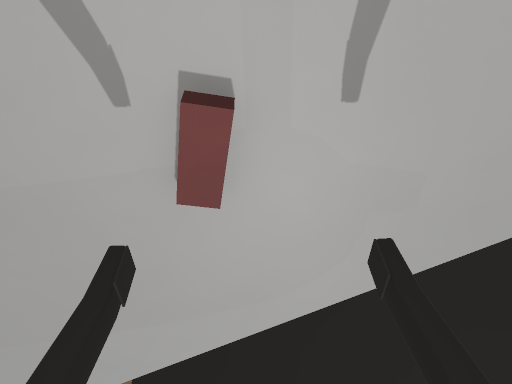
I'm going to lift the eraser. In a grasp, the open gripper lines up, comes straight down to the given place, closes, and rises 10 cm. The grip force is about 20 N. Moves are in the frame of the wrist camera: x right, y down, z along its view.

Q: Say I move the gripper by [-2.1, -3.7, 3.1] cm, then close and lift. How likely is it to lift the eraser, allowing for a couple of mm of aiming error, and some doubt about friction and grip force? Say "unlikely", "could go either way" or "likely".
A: likely

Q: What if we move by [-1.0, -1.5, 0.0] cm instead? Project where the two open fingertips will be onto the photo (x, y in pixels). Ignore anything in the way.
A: [106, 214] and [344, 208]

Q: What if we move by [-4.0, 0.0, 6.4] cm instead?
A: [99, 235] and [259, 231]

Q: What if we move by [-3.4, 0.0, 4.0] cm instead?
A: [91, 241] and [273, 236]

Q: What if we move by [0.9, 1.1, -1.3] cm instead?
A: [144, 296] and [408, 289]

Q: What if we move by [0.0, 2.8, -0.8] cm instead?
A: [124, 344] and [377, 336]

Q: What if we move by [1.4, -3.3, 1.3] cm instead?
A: [178, 168] and [393, 163]

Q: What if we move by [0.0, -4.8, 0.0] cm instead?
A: [132, 125] and [370, 120]
